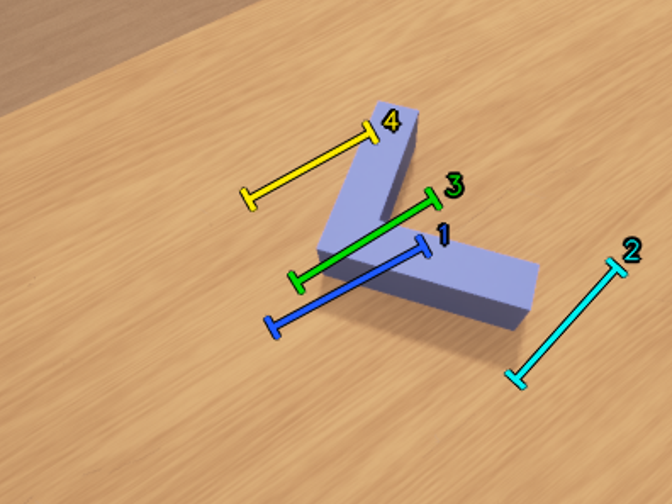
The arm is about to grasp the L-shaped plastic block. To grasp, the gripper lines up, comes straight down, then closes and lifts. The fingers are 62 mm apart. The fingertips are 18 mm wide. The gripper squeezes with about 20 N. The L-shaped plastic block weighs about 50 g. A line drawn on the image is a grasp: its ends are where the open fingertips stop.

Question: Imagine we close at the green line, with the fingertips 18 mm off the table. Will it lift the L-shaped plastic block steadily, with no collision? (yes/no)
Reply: yes
